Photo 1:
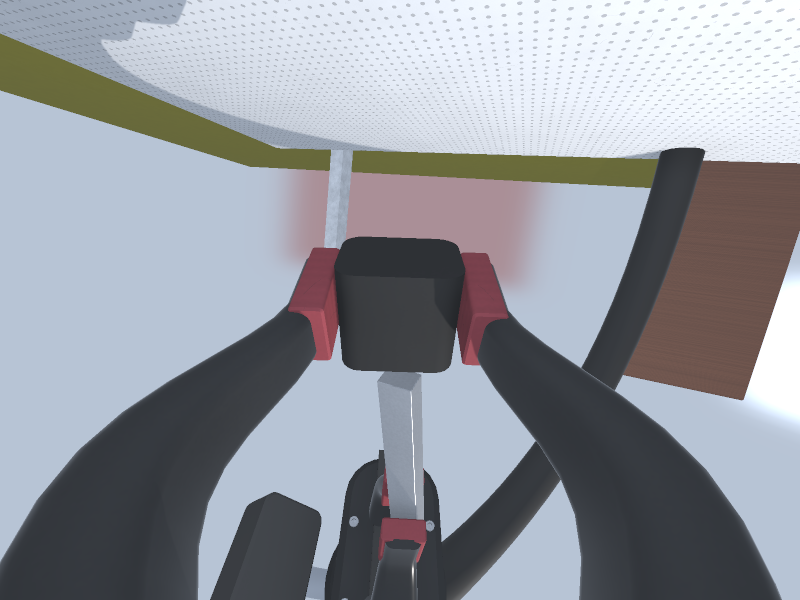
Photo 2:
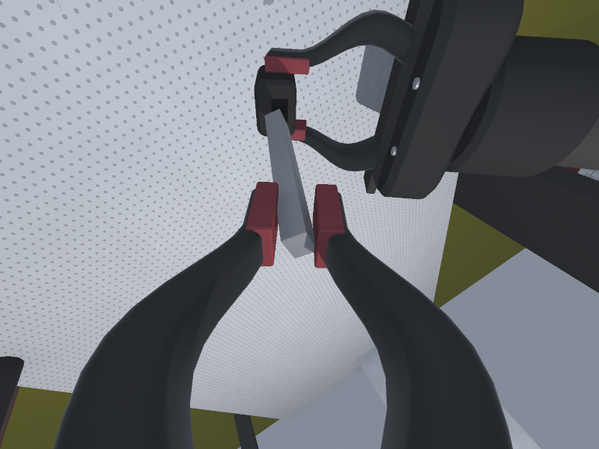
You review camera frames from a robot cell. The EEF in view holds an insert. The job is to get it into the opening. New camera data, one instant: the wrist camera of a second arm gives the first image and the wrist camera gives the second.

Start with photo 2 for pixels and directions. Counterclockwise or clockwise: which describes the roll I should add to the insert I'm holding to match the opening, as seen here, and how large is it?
Clockwise, 24°.

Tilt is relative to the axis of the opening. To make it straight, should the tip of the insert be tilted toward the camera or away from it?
The tip should be tilted 4° away from the camera.

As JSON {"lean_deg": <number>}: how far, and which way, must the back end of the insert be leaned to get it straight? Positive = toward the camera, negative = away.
{"lean_deg": 4}

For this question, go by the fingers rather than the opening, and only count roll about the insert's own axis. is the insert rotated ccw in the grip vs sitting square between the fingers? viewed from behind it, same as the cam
yes

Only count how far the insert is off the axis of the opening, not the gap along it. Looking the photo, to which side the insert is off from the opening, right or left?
Left

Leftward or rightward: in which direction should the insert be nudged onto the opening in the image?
Rightward

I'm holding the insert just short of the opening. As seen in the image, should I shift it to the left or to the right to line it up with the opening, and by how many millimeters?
To the right, 1.3 mm

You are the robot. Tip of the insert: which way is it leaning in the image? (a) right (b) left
b

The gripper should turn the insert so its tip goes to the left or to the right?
So the tip goes to the right.

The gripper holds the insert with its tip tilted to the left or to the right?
The tip is tilted to the left.

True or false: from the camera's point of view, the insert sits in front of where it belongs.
False

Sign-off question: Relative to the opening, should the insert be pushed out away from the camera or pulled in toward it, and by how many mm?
In toward the camera, 1.6 mm

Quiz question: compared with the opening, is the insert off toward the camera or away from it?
Away from it
